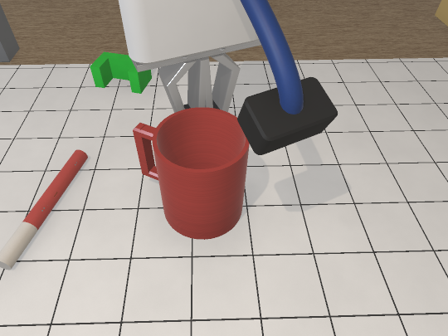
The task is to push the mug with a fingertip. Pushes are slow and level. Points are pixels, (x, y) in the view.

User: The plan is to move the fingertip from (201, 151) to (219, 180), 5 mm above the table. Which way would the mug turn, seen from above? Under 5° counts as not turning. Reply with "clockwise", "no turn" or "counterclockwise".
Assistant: clockwise
